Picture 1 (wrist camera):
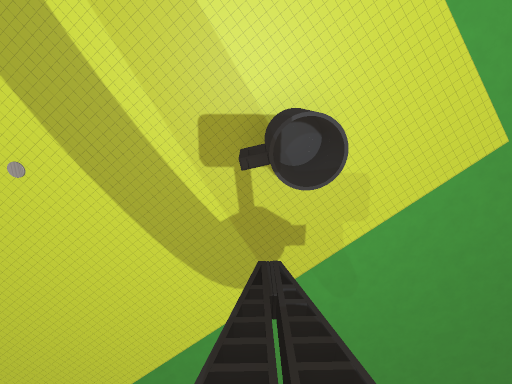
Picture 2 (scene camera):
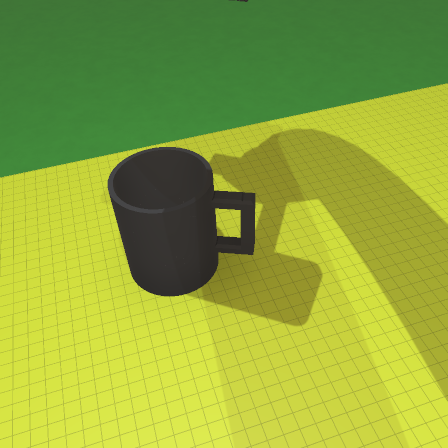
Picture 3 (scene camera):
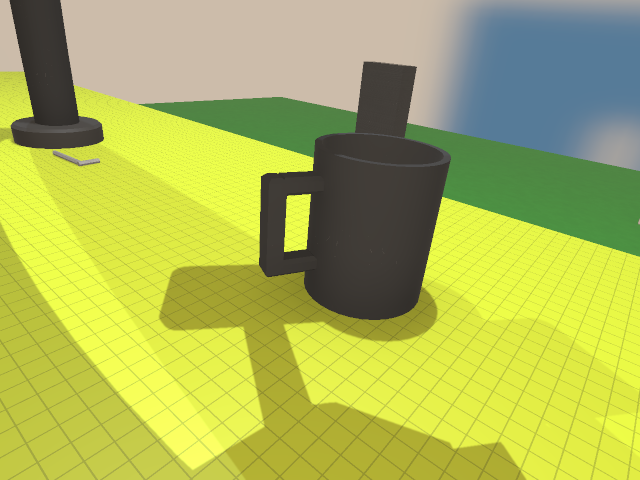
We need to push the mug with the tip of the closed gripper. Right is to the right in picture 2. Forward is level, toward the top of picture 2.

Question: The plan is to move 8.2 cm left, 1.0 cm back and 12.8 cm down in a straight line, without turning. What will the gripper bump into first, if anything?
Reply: The mug
